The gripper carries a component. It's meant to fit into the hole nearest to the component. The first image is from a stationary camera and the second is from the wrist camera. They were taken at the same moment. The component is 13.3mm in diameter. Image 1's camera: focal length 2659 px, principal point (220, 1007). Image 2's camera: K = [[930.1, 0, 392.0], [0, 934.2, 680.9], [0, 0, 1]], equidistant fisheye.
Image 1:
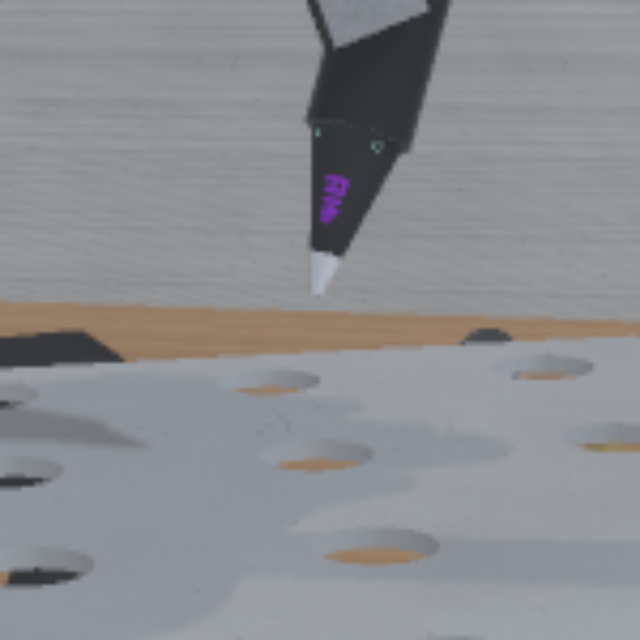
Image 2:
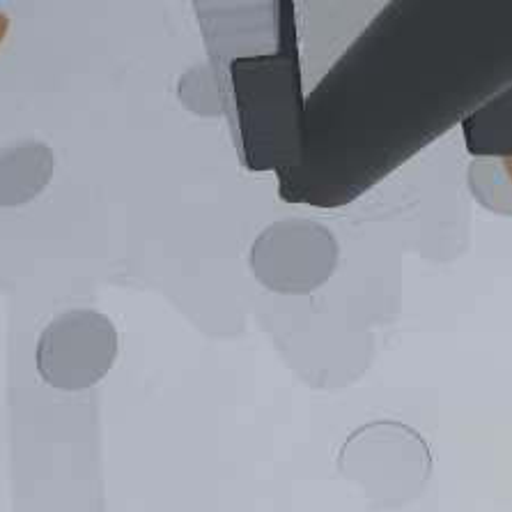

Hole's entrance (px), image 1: (316, 454)
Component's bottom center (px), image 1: (315, 294)
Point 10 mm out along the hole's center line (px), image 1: (316, 374)
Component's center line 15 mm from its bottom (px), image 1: (348, 170)
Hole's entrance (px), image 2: (294, 255)
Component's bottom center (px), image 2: (283, 198)
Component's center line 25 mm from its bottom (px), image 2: (338, 144)
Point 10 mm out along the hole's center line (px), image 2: (288, 228)
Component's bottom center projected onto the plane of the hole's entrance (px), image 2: (294, 254)
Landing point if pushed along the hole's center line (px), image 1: (315, 455)
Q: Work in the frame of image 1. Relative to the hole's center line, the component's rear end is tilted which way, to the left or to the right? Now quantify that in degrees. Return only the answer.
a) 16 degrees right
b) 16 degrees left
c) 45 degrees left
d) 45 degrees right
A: a
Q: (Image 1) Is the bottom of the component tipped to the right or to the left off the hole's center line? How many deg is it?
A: 16 degrees left
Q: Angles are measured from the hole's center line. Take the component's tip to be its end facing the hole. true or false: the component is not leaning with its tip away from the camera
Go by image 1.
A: true
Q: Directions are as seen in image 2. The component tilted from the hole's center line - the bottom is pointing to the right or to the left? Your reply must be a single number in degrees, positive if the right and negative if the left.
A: -18
